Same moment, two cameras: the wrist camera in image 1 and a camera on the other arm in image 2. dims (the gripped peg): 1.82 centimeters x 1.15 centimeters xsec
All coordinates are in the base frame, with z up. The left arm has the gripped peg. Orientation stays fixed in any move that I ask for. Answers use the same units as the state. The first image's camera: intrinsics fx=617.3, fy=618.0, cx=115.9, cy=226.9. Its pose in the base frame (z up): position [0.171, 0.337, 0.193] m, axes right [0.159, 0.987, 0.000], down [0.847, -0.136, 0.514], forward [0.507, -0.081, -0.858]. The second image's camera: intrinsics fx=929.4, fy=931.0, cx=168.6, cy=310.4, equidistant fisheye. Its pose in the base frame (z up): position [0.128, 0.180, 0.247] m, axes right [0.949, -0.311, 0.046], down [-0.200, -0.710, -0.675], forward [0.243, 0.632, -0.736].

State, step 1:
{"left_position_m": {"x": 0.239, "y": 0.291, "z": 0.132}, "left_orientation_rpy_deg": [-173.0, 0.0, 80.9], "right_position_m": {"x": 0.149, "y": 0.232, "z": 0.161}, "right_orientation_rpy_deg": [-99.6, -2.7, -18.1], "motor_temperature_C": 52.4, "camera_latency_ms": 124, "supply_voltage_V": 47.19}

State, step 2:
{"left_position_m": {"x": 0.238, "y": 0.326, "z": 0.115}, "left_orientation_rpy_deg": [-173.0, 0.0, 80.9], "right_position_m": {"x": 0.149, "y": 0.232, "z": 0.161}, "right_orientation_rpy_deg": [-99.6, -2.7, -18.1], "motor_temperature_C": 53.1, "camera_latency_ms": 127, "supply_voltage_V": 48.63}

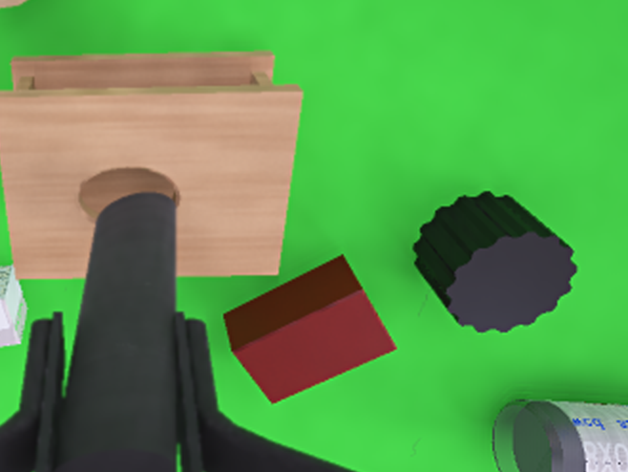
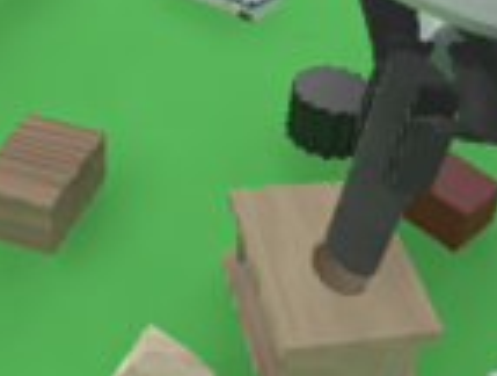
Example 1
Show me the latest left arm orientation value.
[-173.0, 0.0, 80.9]

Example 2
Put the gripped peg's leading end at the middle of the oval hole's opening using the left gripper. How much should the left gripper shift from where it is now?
{"x": -0.003, "y": -0.001, "z": -0.003}

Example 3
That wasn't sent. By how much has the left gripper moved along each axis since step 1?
{"x": -0.001, "y": 0.035, "z": -0.017}
